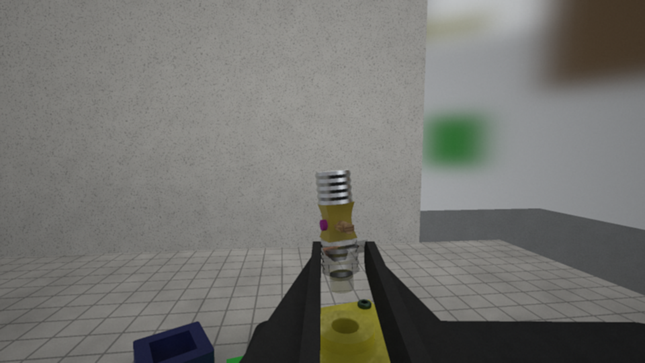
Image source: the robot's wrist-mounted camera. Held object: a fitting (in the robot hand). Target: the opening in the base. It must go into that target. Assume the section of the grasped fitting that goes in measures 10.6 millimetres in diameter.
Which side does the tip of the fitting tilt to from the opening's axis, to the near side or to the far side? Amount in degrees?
2° to the near side
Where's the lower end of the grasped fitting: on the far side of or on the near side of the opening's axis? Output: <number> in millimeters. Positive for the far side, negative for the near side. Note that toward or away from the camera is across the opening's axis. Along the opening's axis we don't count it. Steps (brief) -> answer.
Tip at [342, 288], opening at [345, 325]
Gap along the axis ≈ 10.5 mm
Pushed straight in, it lands at [342, 311]
Its miss has a component of 13.9 px to the far side
Scale that way ≈ 1.26 px/mm
Offset = 13.9 / 1.26 = 11.0 mm
Answer: 11.0
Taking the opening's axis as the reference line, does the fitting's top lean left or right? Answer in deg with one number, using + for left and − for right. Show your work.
Tip at [342, 288]
50 mm back along its center line: [333, 177]
If it were straight, that would be at [343, 176]
The difference has a component of 10.7 px left
At about 2.3 px/mm, that's 10.7 / 2.3 = 4.7 mm
Its top leans asin(4.7 / 50) = 5° that way, so its tip points right
Answer: 5
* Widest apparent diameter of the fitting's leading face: 23 px
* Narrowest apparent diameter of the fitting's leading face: 9 px
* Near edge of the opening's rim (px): [345, 333]
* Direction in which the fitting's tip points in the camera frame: [0.08, 1.00, 0.05]
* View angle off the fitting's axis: 67°
